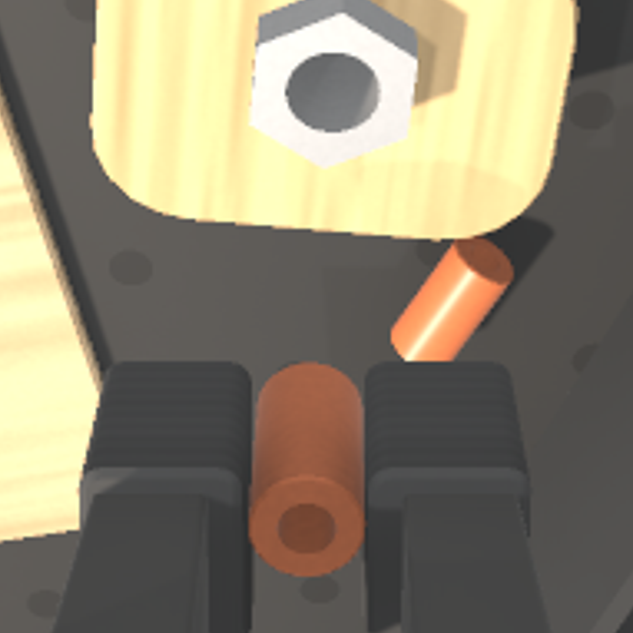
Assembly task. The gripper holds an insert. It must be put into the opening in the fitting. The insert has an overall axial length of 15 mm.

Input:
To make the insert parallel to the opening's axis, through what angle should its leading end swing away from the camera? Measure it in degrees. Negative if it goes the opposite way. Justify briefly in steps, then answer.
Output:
If it were straight, the insert would be seen about 42° from end-on
It's seen about 31° from end-on
Its tail end leans 42 - 31 = 11° nearer to the camera, so its leading end points further from the camera
Final answer: -11
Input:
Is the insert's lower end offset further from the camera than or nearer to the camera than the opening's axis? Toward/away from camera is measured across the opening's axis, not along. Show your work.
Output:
Leading end at (309, 409), opening at (332, 92)
Gap along the axis ≈ 39.1 mm
Pushed straight in, it lands at (315, 121)
Its miss has a component of 28.9 px further from the camera
Scale that way ≈ 9.03 px/mm
Offset = 28.9 / 9.03 = 3.2 mm
Final answer: further
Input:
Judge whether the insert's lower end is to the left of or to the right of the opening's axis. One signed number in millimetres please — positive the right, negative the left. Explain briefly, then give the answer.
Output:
Leading end at (309, 409), opening at (332, 92)
Gap along the axis ≈ 39.1 mm
Pushed straight in, it lands at (315, 121)
Its miss has a component of 17.3 px to the left
Scale that way ≈ 10.72 px/mm
Offset = 17.3 / 10.72 = 1.6 mm
Final answer: -1.6
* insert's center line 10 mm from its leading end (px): (307, 485)
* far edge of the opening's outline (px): (332, 132)
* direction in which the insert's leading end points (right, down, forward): [-0.01, -0.30, 0.95]
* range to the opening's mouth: 17.0 cm
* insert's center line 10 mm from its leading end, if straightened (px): (307, 508)
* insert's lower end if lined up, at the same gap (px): (331, 377)
